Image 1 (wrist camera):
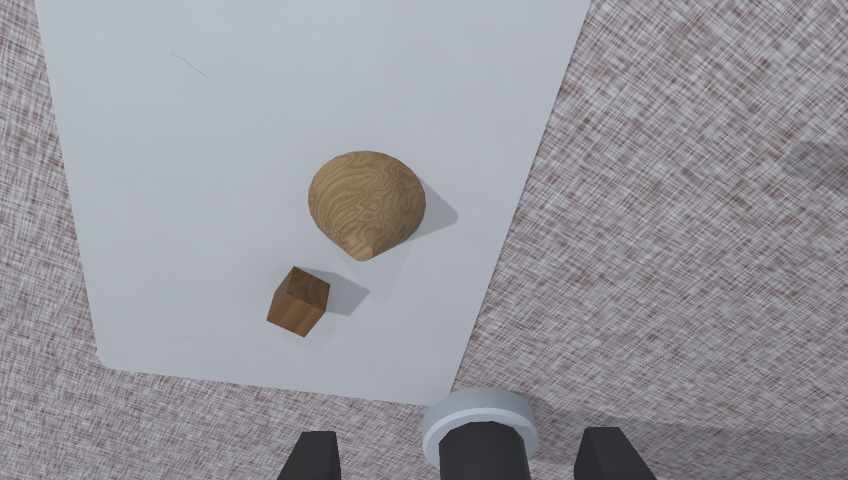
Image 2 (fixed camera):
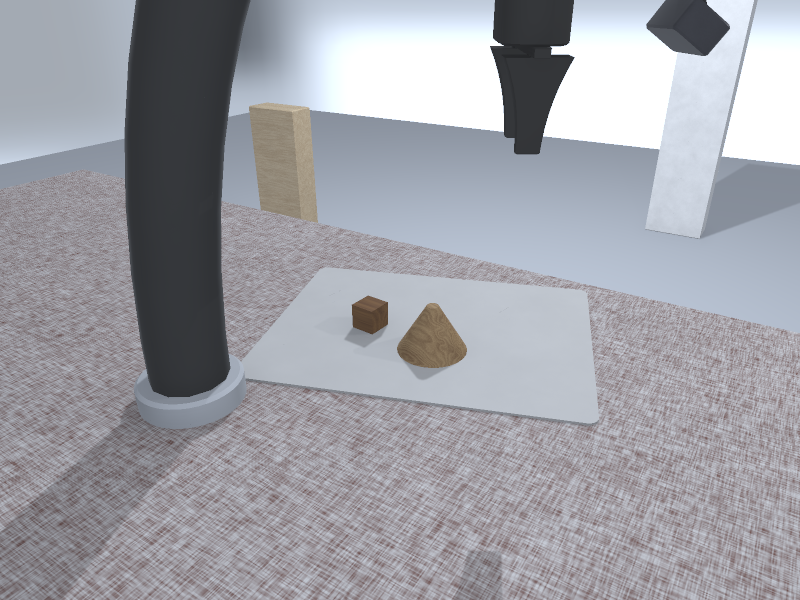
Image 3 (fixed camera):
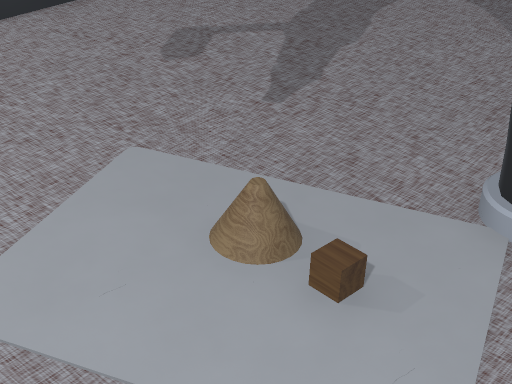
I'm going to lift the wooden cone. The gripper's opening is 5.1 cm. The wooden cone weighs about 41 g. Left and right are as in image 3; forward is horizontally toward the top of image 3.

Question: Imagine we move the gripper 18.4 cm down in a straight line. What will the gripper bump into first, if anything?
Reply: Nothing
